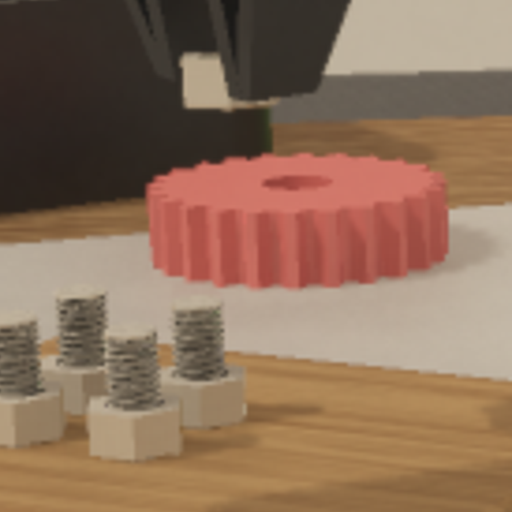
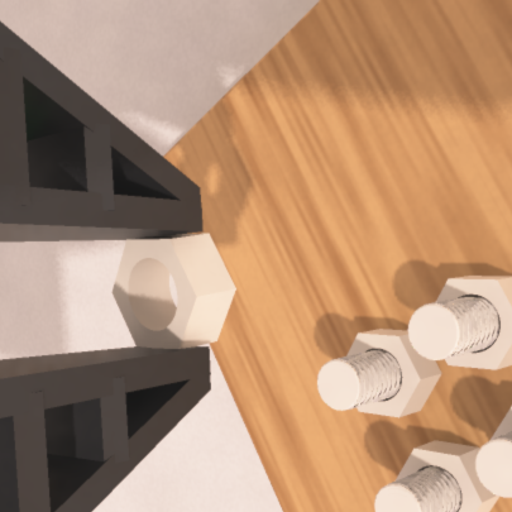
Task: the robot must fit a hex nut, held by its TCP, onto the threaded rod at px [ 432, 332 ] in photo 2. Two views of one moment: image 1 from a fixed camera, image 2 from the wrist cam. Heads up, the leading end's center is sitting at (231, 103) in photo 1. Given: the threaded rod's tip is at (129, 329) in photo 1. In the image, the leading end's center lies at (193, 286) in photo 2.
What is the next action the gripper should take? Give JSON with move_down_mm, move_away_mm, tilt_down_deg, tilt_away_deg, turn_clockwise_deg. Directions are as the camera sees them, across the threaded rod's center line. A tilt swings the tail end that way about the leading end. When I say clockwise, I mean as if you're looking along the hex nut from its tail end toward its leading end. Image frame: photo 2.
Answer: {"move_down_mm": 8.0, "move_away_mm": -8.9, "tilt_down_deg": -3, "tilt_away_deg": -2, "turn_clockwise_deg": 0}
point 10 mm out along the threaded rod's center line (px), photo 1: (124, 237)
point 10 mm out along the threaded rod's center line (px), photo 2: (377, 344)
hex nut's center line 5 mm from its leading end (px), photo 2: (152, 294)
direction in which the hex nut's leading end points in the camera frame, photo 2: [0.74, -0.18, 0.65]
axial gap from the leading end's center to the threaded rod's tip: 24.1 mm
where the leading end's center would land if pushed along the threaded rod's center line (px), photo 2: (347, 269)
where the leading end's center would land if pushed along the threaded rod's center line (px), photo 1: (242, 326)
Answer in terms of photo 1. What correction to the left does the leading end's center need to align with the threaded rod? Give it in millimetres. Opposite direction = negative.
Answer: +11.9
